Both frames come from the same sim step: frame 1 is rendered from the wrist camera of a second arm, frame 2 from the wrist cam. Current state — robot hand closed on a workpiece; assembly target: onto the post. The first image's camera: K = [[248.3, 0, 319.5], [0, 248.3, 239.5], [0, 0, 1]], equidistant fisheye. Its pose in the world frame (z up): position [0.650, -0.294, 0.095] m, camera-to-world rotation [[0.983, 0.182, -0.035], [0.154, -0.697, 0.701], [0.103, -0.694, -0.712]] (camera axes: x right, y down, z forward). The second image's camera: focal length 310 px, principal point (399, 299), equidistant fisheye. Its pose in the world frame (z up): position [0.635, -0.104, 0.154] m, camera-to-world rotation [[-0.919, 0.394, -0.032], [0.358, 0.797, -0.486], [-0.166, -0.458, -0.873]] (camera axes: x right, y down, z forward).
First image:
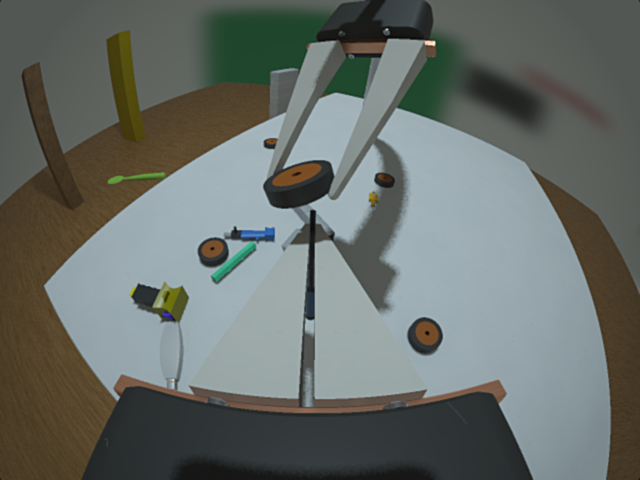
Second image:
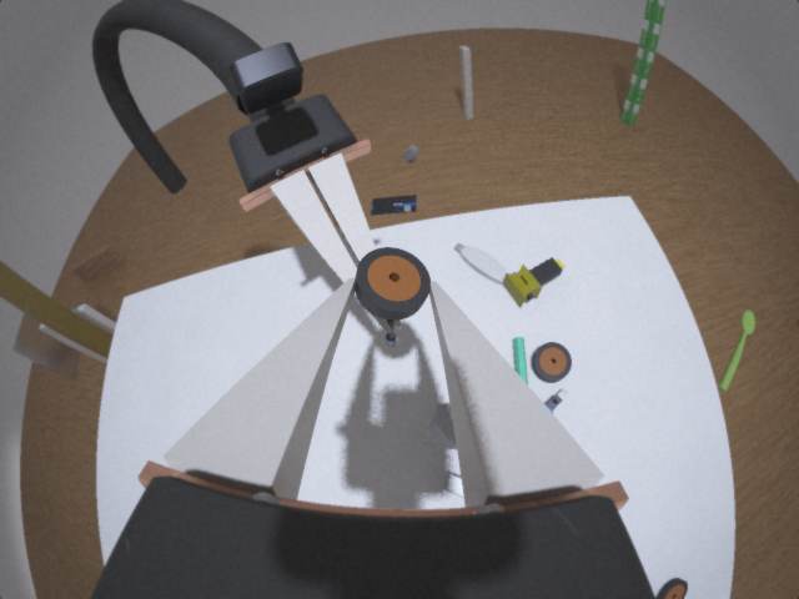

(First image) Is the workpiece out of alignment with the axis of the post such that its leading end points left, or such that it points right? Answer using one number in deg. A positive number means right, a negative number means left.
18
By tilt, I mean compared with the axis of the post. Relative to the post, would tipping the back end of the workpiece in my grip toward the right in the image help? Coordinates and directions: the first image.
Yes
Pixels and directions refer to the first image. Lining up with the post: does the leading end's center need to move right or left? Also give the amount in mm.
6.1 mm right
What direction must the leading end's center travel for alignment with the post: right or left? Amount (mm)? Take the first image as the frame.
6.1 mm right
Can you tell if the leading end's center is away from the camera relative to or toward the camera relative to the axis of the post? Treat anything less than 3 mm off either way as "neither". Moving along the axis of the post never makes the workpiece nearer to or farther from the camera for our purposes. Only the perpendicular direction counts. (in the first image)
toward
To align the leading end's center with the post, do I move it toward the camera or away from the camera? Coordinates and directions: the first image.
away
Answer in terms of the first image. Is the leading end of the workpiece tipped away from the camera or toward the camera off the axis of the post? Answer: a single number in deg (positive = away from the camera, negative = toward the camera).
5
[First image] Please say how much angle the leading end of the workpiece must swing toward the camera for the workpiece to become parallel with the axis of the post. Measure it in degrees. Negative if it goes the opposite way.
5
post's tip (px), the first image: (313, 210)
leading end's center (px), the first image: (302, 190)
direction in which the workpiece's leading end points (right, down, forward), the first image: [0.27, 0.78, 0.56]
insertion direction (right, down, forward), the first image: [-0.04, 0.86, 0.51]
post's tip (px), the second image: (390, 318)
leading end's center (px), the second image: (390, 288)
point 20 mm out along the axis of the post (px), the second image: (390, 308)
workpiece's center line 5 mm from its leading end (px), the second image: (392, 282)
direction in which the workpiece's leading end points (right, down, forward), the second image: [-0.24, 0.49, 0.84]
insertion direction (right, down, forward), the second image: [-0.02, 0.28, 0.96]
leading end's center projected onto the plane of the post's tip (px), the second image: (390, 297)
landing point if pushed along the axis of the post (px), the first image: (302, 218)
